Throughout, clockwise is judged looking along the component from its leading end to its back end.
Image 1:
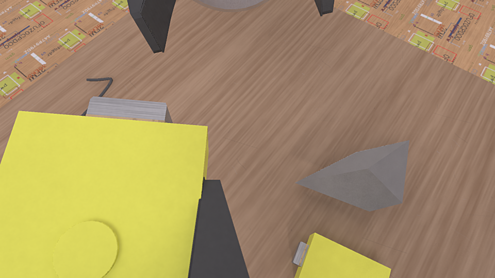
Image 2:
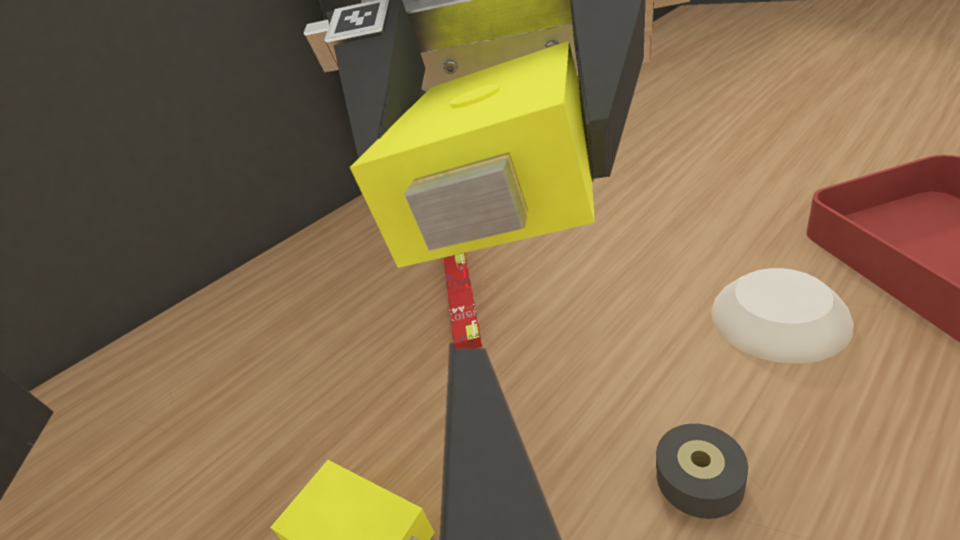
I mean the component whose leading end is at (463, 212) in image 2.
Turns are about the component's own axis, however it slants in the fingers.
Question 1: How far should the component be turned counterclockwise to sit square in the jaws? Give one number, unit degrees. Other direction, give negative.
-8
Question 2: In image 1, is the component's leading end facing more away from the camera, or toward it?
Away
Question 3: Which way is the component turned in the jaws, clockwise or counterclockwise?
Counterclockwise
